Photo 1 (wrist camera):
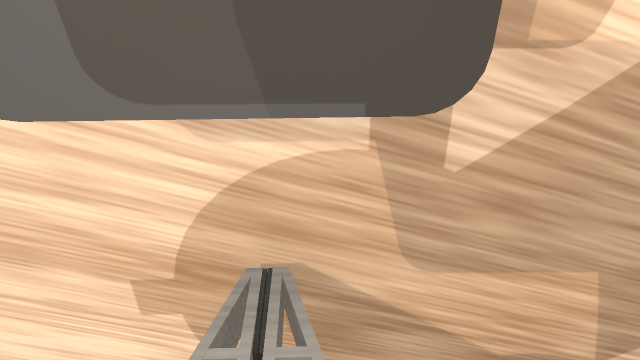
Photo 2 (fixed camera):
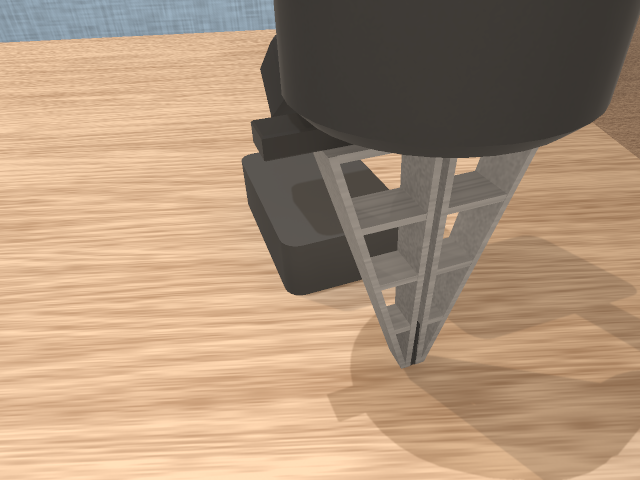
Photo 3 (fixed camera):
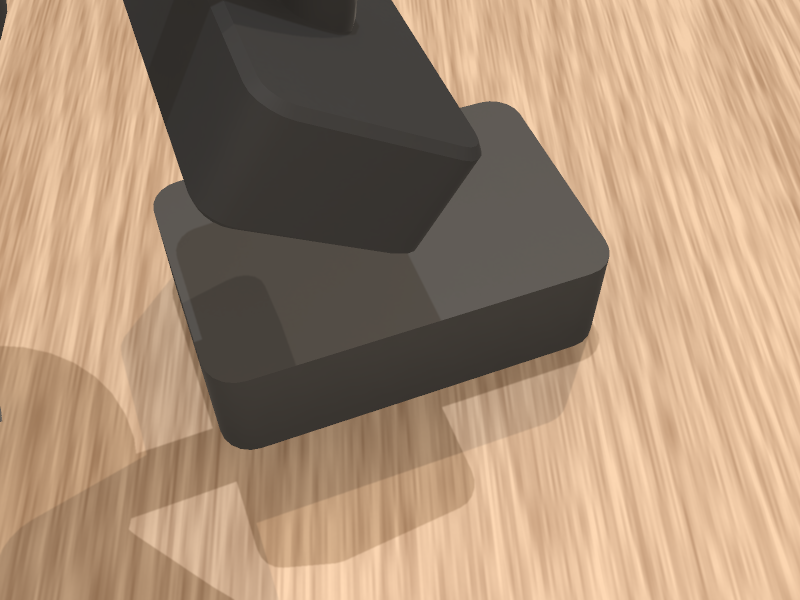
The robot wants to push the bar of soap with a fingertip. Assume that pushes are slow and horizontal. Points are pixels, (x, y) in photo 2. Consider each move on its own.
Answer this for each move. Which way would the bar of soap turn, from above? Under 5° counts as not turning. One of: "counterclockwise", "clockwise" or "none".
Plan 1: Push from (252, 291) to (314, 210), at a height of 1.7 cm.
counterclockwise
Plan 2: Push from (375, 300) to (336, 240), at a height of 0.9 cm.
none
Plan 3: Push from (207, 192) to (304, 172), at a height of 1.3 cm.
clockwise
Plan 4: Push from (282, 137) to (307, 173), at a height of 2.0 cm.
none
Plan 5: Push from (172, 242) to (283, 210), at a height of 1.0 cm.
clockwise
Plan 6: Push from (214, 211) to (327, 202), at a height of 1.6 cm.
none
